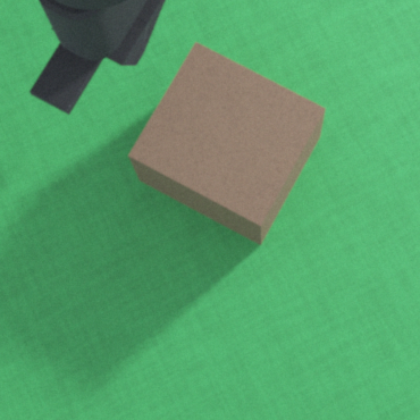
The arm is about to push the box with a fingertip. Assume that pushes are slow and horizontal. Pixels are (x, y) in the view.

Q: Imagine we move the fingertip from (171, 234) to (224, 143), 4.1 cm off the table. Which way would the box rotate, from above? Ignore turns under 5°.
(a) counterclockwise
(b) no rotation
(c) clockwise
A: b
